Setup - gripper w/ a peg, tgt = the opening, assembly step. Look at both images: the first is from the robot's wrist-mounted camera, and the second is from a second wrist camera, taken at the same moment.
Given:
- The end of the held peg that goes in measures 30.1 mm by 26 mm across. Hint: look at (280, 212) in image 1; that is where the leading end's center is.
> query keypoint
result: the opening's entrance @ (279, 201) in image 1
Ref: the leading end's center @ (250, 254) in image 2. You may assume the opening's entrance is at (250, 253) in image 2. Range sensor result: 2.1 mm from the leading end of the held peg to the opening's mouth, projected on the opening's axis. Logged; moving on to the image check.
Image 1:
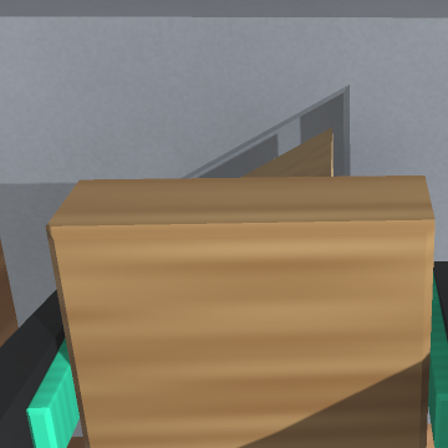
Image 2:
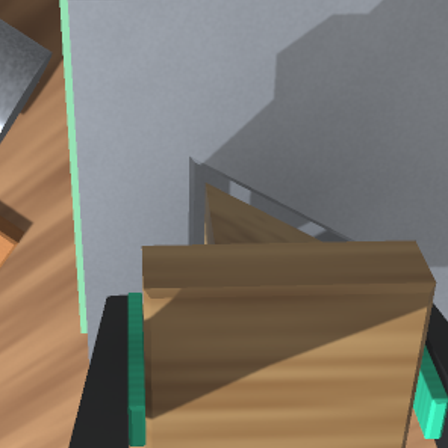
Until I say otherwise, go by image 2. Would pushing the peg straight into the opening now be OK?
Yes. It's lined up and straight, so slide it straight in.
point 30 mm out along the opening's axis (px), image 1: (262, 302)
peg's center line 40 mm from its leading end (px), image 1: (256, 368)
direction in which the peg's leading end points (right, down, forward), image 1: [-0.08, -0.39, 0.92]
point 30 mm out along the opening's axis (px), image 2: (270, 349)
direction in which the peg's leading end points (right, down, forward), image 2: [-0.03, -0.56, 0.83]
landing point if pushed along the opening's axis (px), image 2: (249, 248)
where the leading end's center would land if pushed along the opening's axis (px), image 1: (281, 207)
